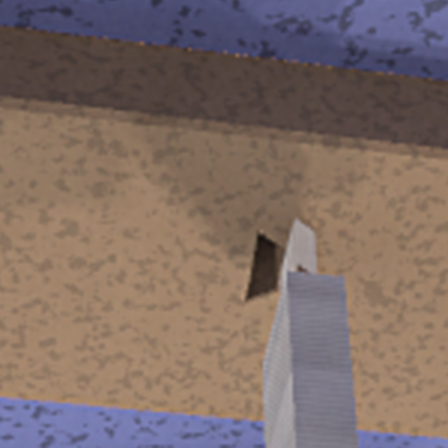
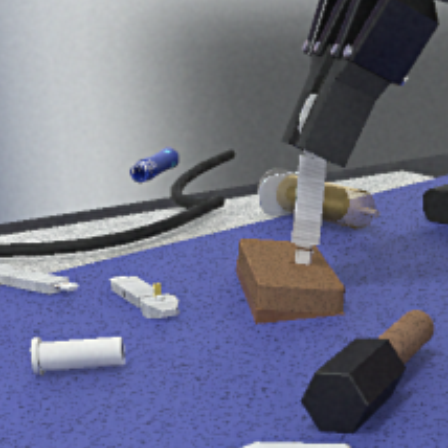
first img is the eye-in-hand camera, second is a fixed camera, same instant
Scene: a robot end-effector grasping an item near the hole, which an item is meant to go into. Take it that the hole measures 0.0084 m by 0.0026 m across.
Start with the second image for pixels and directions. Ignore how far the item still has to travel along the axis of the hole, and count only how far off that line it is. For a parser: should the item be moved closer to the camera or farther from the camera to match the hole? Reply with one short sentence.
It should be moved farther from the camera.

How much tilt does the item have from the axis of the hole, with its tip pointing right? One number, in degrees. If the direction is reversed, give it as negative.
0

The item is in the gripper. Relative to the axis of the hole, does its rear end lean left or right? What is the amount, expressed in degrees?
0 degrees

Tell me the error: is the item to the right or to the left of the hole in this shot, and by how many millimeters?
To the right, 3.4 millimeters

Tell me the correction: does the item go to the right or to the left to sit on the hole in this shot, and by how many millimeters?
To the left, 3.4 millimeters
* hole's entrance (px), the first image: (266,269)
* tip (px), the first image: (297,248)
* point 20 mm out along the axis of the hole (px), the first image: (266,444)
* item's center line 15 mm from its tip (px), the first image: (305,375)
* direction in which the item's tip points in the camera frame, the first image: [-0.05, -0.67, 0.74]
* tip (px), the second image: (303,263)
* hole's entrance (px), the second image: (295,262)
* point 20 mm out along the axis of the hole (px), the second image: (299,216)
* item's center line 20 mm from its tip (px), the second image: (307,217)
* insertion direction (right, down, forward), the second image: [-0.11, 0.95, 0.29]
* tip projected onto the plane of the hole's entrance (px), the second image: (303,264)
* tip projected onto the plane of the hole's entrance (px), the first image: (297,247)
